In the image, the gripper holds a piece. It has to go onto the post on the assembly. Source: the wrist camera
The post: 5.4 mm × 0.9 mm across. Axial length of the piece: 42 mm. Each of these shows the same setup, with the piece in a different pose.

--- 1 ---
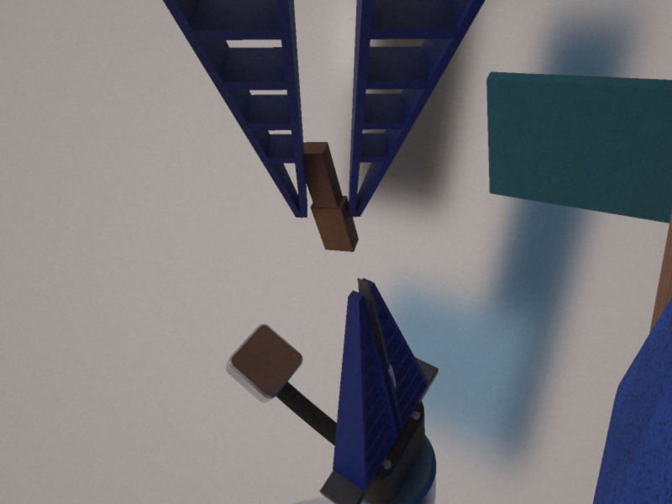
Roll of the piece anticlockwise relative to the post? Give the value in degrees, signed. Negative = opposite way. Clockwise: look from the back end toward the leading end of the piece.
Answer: 17
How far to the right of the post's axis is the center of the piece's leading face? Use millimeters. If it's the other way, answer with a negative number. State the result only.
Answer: -4.0
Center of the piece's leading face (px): (342, 244)
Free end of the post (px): (362, 280)

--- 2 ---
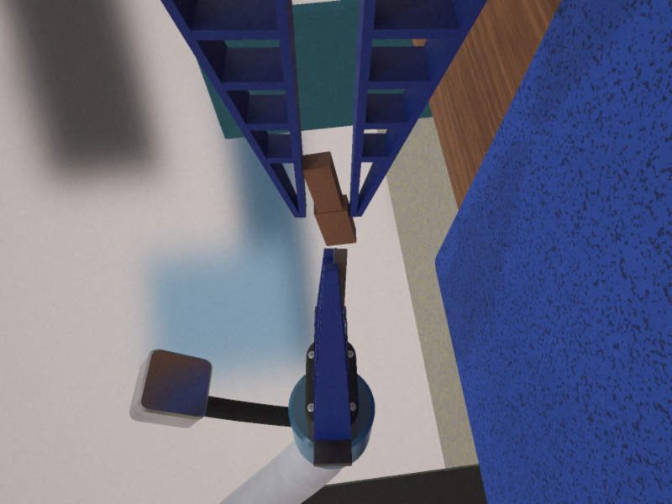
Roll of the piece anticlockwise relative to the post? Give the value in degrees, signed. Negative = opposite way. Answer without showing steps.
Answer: 0
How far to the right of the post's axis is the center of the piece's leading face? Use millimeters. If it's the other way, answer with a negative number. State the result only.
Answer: 0.1
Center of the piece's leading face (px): (341, 237)
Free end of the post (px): (340, 249)

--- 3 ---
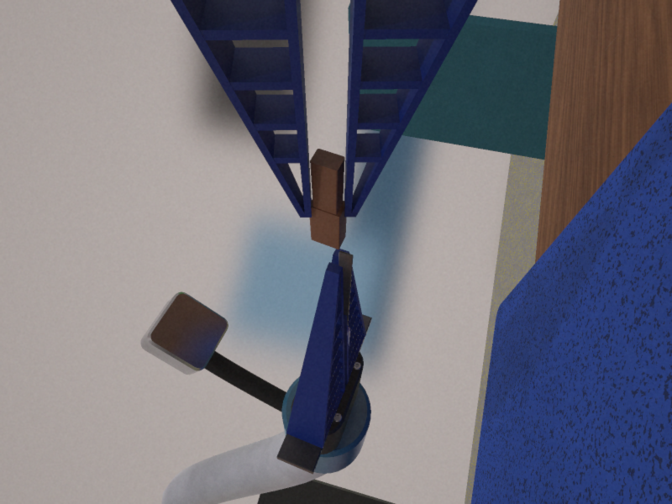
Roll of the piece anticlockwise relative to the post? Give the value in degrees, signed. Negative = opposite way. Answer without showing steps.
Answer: -2
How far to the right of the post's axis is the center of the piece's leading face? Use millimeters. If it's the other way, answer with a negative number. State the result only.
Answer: -6.6
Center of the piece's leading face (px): (328, 238)
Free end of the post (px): (346, 253)

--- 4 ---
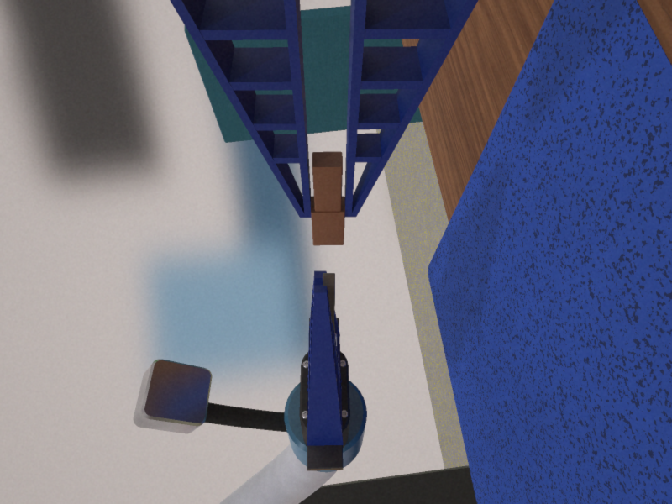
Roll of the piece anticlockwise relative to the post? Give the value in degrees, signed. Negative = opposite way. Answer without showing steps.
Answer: 0
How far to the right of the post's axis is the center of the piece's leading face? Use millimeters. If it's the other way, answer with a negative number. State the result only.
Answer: 0.0
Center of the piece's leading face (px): (328, 238)
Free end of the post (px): (328, 273)

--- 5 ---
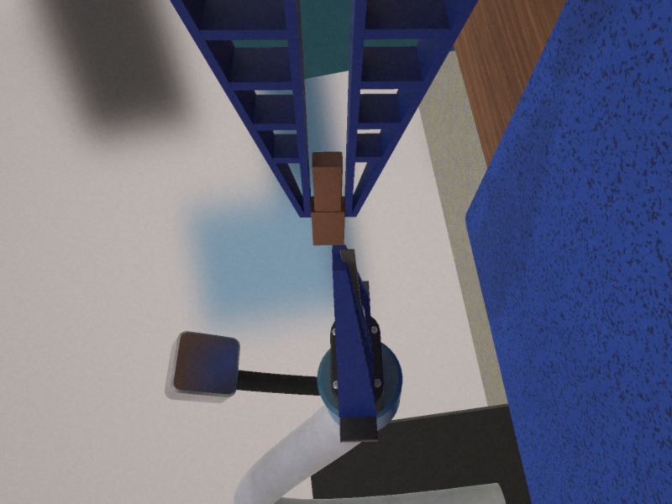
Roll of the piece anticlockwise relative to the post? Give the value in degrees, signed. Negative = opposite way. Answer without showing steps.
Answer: 0
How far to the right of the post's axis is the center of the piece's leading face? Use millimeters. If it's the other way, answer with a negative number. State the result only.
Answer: -6.0
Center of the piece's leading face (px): (328, 238)
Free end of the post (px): (347, 250)

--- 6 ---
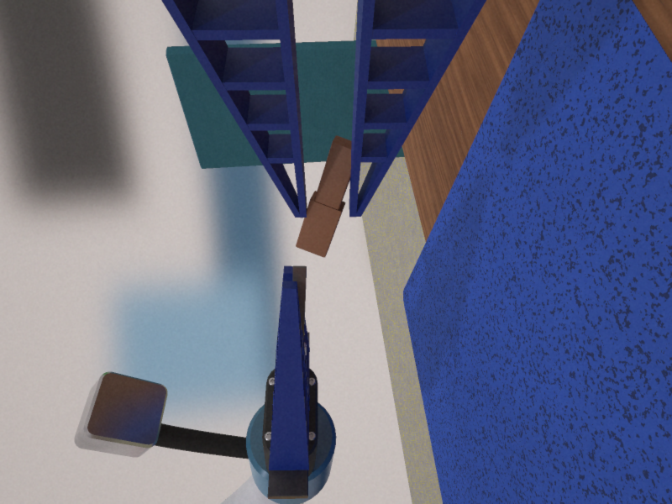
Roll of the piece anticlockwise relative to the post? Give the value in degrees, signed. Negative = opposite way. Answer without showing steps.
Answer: -17
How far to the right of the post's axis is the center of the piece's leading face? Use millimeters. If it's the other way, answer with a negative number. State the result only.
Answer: 4.4
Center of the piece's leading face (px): (312, 247)
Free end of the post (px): (299, 266)

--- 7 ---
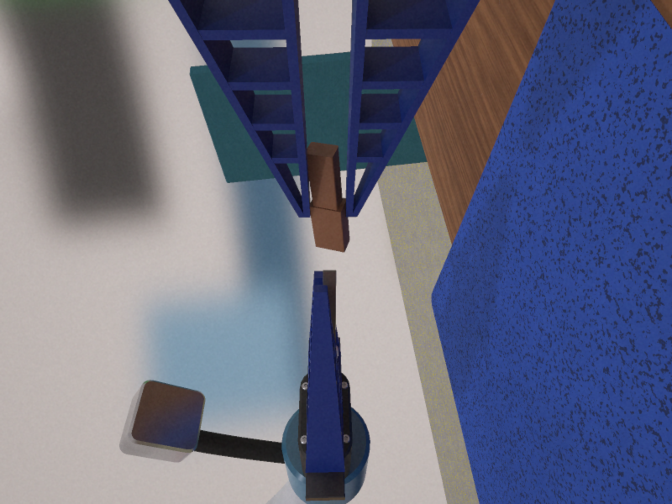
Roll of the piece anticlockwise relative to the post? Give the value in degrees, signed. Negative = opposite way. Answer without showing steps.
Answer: -20
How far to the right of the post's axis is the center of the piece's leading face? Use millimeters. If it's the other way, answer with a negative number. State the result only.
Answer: 1.3
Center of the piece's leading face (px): (332, 243)
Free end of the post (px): (329, 270)

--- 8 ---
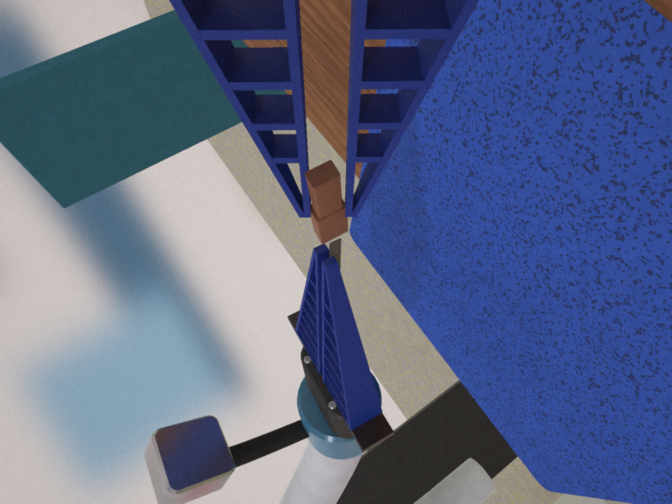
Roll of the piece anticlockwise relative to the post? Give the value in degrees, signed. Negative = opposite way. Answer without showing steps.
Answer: -1
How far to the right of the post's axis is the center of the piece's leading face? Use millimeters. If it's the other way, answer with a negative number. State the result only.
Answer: -1.6
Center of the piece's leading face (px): (331, 230)
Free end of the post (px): (335, 241)
